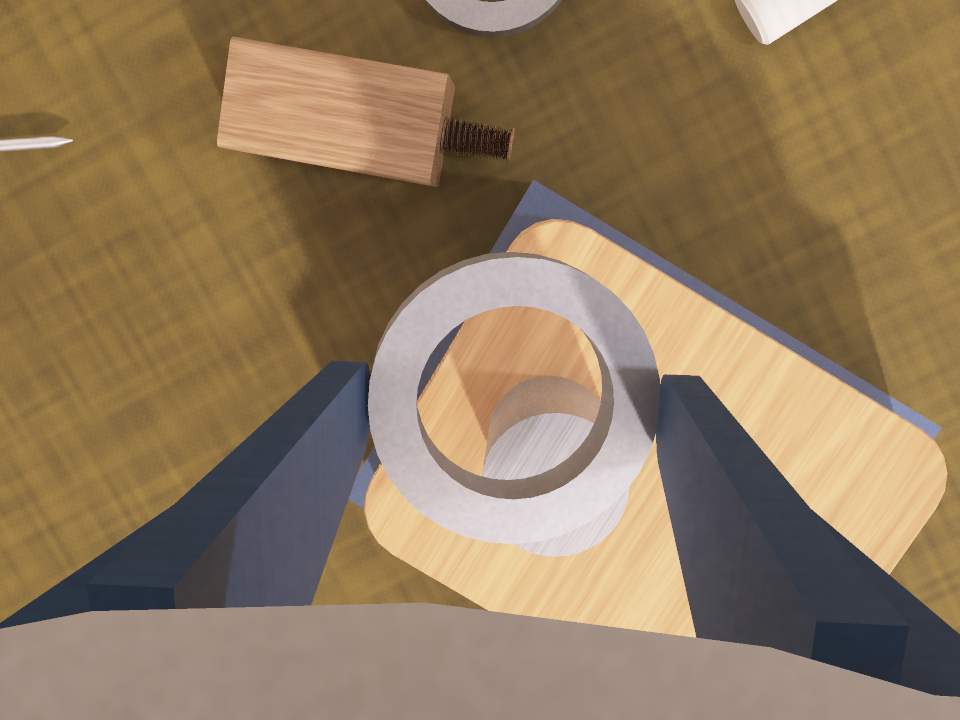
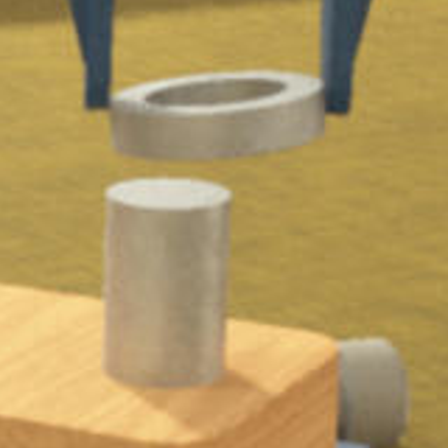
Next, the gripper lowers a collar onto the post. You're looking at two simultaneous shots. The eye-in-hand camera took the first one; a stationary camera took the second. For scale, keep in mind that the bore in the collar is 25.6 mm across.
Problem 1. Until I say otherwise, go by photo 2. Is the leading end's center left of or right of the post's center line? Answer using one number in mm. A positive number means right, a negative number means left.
8.8

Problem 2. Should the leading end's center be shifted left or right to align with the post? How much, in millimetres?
8.8 mm left

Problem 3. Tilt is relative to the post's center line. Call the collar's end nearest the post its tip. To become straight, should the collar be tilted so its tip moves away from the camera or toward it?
It should be tilted so its tip moves away from the camera.

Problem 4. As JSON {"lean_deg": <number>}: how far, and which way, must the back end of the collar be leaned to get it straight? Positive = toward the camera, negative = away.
{"lean_deg": 2}

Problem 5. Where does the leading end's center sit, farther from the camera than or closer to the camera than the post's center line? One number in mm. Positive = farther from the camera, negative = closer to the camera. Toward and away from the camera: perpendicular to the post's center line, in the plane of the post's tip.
-16.6

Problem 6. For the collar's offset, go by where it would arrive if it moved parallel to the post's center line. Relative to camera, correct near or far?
Far

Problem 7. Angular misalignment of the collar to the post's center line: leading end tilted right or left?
Right
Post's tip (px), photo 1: (555, 485)
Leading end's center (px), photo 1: (509, 390)
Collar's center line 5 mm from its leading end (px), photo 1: (513, 398)
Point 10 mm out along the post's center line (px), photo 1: (557, 504)
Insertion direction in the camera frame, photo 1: [0.04, -0.15, 0.99]
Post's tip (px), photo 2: (168, 193)
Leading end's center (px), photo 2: (219, 138)
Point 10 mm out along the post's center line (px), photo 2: (170, 139)
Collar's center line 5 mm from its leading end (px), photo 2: (217, 110)
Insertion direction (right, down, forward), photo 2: [-0.04, 0.99, 0.15]
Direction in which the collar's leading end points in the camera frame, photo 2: [0.07, 0.99, 0.14]
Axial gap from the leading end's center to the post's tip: 14.3 mm
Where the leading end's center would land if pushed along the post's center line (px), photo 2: (216, 217)
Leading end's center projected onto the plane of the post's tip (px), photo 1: (510, 373)
